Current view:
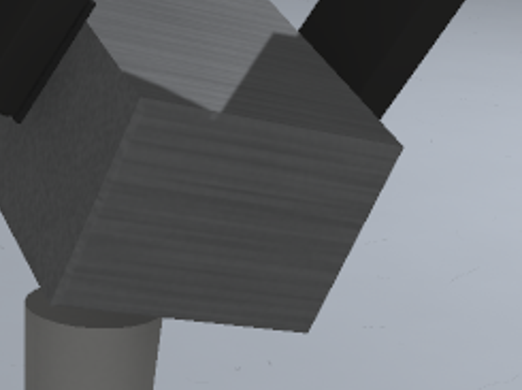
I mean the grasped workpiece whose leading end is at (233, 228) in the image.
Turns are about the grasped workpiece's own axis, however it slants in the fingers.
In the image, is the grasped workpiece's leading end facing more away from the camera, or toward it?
Toward

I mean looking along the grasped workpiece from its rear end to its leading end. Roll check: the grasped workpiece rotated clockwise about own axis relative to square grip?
Yes

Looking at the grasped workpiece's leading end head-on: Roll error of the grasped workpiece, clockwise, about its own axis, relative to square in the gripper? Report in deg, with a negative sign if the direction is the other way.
-11

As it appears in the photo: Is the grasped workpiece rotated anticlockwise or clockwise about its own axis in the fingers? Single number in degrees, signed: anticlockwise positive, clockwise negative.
11
